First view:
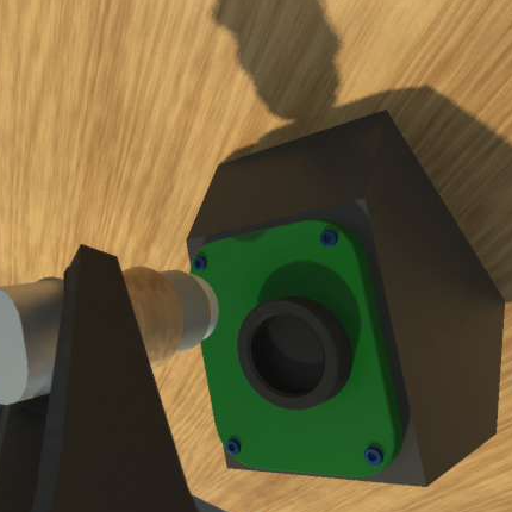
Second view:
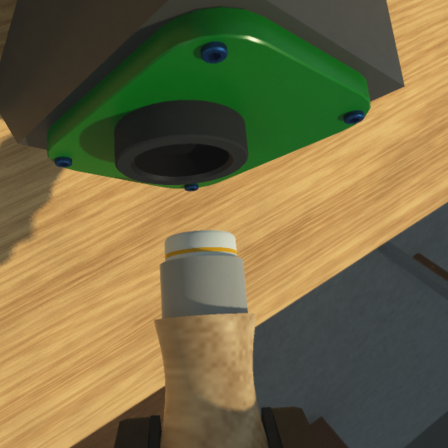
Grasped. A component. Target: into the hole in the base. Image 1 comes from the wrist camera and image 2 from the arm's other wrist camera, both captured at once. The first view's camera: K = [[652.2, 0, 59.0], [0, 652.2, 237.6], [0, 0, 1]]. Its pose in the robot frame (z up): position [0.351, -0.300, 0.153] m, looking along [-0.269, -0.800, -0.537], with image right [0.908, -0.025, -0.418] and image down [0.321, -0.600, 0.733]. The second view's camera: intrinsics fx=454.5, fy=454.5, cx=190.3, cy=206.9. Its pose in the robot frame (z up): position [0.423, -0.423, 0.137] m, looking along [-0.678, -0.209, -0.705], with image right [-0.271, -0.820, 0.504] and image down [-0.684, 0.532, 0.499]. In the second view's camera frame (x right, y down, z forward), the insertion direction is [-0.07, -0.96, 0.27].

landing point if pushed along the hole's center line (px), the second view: (196,194)
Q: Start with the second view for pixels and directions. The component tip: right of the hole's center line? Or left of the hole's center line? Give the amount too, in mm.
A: right, 2.8 mm
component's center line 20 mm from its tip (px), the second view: (205,322)
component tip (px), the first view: (191,307)
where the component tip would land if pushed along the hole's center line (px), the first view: (217,302)
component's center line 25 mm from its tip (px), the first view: (124,320)
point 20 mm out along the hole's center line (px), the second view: (188,262)
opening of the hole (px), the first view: (284,354)
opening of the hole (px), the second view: (182,164)
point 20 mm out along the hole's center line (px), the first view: (236,369)
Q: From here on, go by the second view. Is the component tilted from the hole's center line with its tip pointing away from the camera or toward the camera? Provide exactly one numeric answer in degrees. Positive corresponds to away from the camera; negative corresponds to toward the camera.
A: +1
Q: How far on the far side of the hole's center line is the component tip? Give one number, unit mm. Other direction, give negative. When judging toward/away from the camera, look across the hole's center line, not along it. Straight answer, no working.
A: +21.9
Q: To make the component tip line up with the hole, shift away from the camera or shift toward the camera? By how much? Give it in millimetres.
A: toward, 21.9 mm
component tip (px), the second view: (199,238)
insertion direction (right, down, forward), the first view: [0.76, -0.05, 0.65]
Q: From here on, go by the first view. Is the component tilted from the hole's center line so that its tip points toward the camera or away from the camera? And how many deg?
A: away, 1°
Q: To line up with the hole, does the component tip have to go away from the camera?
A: no
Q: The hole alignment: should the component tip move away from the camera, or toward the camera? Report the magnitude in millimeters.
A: toward, 14.6 mm
